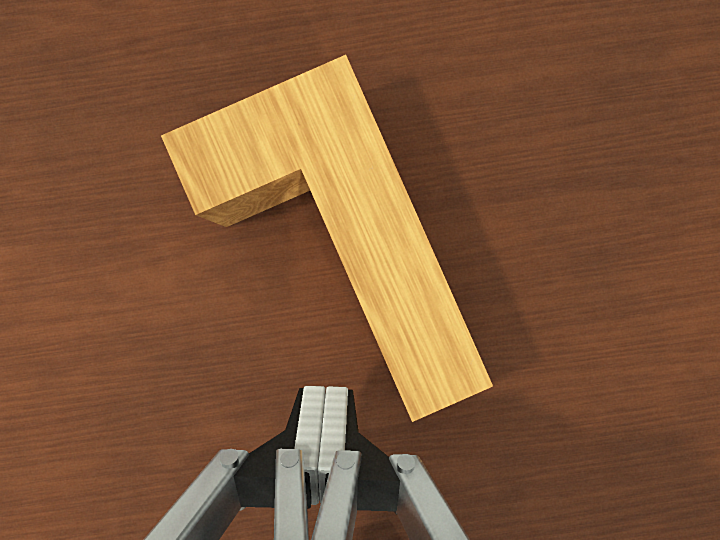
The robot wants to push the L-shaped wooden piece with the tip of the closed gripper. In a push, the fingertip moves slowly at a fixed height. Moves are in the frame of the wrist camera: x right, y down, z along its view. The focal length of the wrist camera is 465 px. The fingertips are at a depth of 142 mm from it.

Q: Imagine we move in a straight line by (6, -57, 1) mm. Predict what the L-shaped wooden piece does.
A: It slides, and turns counterclockwise by about 15° (seen from above).

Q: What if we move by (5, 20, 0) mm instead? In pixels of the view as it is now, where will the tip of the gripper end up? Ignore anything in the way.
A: (343, 468)
